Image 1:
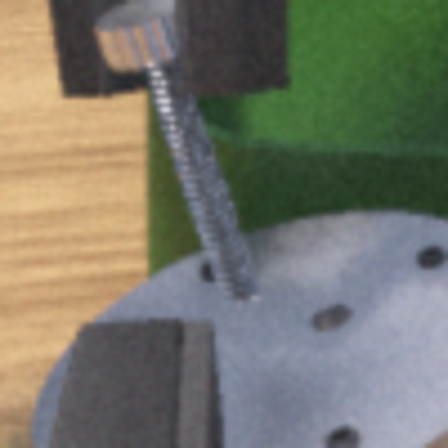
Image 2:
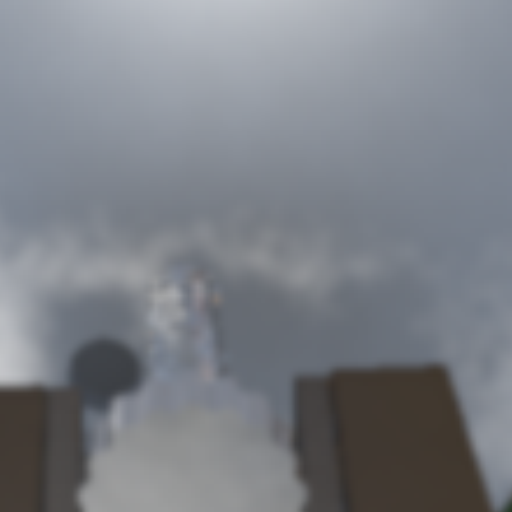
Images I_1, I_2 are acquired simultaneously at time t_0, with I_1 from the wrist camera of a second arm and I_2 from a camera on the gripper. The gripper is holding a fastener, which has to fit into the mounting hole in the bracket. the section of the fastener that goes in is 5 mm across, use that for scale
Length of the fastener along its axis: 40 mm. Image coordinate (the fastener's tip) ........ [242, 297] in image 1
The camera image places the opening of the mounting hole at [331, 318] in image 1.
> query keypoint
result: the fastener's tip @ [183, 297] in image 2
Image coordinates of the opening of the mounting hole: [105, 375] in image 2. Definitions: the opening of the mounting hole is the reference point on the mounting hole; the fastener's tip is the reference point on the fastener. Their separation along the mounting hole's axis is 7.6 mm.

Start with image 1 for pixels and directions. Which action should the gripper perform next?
Swing the fastener's rear end 3 degrees closer to the camera, pivoting on its tip. Shift the fastener 9.8 mm right and 0.7 mm farther from the camera. Then guide it straight in.
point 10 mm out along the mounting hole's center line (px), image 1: [310, 253]
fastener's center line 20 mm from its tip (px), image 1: [194, 157]
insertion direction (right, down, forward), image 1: [0.27, 0.74, 0.62]
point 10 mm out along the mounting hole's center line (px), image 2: [96, 413]
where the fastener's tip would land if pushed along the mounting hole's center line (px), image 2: [185, 273]
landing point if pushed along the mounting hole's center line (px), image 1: [260, 345]

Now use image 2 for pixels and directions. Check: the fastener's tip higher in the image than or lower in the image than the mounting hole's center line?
higher
